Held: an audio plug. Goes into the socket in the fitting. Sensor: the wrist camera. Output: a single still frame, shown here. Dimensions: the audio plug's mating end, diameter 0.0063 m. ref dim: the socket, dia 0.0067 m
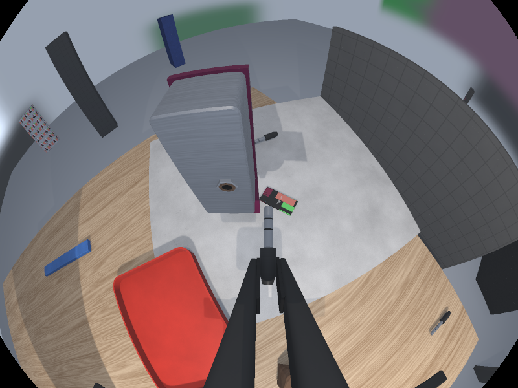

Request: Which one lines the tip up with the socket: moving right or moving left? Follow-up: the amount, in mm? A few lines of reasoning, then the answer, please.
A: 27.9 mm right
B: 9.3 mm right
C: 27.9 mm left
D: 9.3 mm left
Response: Tip at (268, 206), socket at (227, 187)
Gap along the axis ≈ 3.8 mm
Pushed straight in, it lands at (268, 201)
Its miss has a component of 41.6 px right
Scale that way ≈ 1.49 px/mm
Offset = 41.6 / 1.49 = 27.9 mm
=> C

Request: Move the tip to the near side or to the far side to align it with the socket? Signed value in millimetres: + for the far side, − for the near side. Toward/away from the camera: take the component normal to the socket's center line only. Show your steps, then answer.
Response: Tip at (268, 206), socket at (227, 187)
Gap along the axis ≈ 3.8 mm
Pushed straight in, it lands at (268, 201)
Its miss has a component of 12.9 px to the far side
Scale that way ≈ 0.69 px/mm
Offset = 12.9 / 0.69 = 18.7 mm
=> -18.7

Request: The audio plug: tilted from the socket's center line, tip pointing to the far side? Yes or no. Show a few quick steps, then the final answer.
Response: If it were straight, the audio plug would be seen about 66° from end-on
It's seen about 71° from end-on
Its tail end leans 71 - 66 = 5° to the far side, so its tip points to the near side
=> No
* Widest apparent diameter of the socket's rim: 10 px
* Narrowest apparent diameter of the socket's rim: 5 px
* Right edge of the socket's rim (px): (232, 187)
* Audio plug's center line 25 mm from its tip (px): (268, 241)
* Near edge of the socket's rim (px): (226, 184)
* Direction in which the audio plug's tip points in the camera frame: [0.02, -0.91, 0.42]
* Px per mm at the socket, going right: 1.6
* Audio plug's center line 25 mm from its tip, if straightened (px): (269, 240)
